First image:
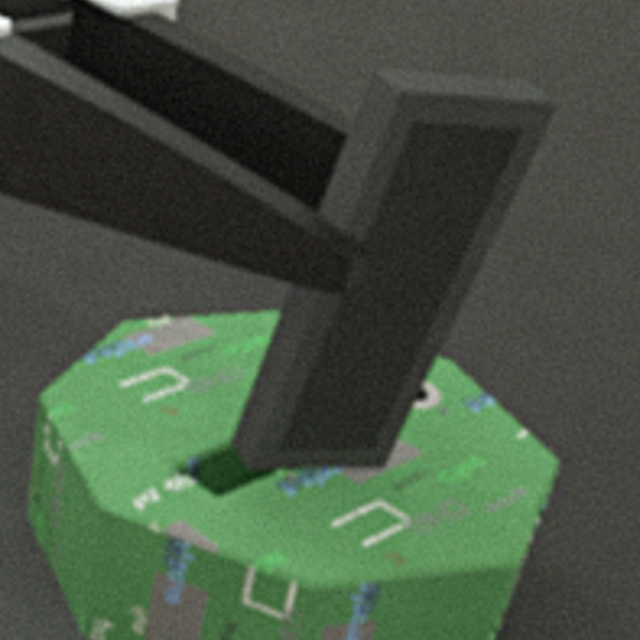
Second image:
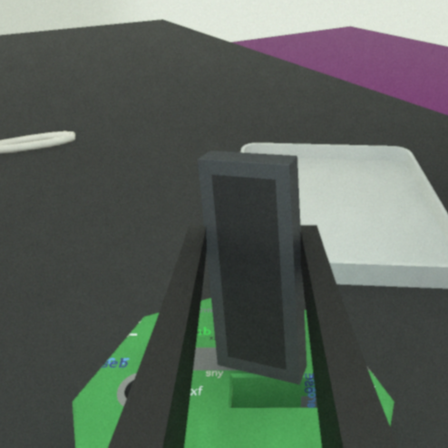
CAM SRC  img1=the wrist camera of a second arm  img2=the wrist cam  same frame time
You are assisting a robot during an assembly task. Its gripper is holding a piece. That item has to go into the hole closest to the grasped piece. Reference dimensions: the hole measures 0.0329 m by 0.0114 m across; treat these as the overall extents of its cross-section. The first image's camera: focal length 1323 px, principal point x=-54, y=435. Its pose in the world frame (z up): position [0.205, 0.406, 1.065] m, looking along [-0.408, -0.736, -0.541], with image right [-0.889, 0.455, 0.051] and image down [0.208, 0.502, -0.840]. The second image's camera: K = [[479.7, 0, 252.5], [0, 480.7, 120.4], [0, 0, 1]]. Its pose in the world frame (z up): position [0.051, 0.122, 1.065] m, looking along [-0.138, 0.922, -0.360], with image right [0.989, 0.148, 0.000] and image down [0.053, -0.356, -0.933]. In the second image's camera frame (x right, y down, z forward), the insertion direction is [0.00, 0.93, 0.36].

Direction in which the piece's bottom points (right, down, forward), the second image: [0.06, 0.97, 0.24]
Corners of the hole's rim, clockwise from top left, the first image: x=175, y=465, x=289, y=419, x=331, y=445, x=217, y=494

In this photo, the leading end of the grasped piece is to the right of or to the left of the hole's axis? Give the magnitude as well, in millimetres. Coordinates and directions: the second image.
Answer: 6.6 mm left
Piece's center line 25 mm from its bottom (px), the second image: x=257, y=303
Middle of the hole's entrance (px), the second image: x=280, y=390
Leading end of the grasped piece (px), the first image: x=307, y=455
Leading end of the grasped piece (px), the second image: x=261, y=366
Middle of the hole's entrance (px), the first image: x=255, y=455
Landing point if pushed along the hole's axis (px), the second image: x=261, y=370
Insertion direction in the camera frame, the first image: [-0.05, 0.84, 0.54]
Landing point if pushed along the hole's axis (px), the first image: x=305, y=464
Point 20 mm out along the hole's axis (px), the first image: x=273, y=368

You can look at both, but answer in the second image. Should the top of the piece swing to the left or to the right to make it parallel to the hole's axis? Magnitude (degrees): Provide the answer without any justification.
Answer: 4° right

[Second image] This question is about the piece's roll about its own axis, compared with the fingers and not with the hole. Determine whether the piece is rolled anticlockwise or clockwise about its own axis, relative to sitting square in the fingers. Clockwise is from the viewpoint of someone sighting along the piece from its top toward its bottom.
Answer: Clockwise

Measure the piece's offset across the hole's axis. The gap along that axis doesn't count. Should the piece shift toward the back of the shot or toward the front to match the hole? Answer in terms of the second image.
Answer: Toward the front

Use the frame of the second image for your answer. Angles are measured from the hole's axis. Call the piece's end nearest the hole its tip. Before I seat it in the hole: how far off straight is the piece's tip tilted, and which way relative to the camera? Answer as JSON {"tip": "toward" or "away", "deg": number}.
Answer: {"tip": "toward", "deg": 7}
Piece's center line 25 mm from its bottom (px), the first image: x=352, y=350

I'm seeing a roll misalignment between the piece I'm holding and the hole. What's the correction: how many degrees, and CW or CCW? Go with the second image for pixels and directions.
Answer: 21° CCW

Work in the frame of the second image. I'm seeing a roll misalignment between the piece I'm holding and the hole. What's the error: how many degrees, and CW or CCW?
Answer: 21° CW
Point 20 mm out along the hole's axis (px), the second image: x=281, y=344
